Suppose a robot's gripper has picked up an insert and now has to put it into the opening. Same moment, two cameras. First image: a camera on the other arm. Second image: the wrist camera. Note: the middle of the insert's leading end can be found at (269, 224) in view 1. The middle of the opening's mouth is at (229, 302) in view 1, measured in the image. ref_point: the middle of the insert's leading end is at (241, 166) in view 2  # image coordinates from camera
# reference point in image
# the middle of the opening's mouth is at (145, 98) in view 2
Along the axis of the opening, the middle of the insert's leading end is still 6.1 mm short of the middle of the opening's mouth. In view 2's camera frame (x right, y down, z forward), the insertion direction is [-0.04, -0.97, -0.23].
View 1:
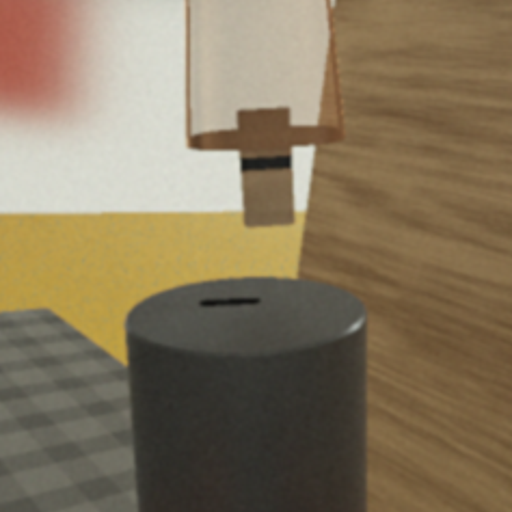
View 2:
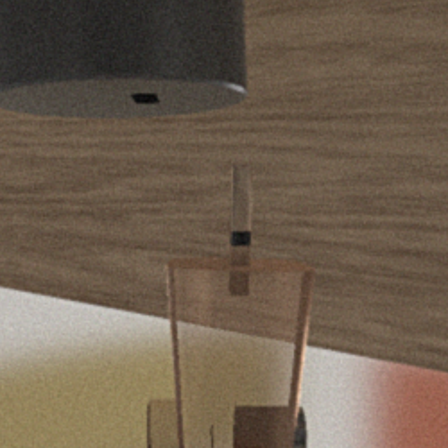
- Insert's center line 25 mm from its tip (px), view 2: (235, 402)
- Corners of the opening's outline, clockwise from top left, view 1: (199, 299), (260, 297), (260, 304), (198, 306)
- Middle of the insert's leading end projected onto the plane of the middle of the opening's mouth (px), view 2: (238, 102)
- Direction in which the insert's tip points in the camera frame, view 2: [0.03, -0.98, -0.20]
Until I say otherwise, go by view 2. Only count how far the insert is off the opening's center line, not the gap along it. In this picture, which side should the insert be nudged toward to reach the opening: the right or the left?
It should be nudged toward the left.
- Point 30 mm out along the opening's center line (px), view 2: (169, 409)
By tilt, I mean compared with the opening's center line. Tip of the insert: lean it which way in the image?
Left
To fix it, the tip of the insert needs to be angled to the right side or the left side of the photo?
It needs to be angled to the left side.
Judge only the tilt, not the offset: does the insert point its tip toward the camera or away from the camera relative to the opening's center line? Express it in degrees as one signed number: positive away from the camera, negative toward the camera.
+1.5
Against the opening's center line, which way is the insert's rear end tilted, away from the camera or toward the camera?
Toward
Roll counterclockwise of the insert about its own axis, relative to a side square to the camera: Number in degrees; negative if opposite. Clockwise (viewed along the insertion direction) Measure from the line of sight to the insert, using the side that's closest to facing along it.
-3.1
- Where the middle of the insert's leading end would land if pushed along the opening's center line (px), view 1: (271, 276)
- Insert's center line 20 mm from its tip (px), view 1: (259, 40)
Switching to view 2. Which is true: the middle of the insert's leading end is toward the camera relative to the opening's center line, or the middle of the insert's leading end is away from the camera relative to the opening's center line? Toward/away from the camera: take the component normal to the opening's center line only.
Away
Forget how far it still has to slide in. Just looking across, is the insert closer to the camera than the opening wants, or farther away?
farther away
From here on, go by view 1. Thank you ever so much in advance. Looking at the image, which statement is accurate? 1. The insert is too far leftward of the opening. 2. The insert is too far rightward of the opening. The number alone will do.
2
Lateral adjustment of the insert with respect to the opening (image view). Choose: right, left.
Left
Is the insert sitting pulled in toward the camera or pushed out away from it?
Pushed out away from the camera, 8.8 mm.
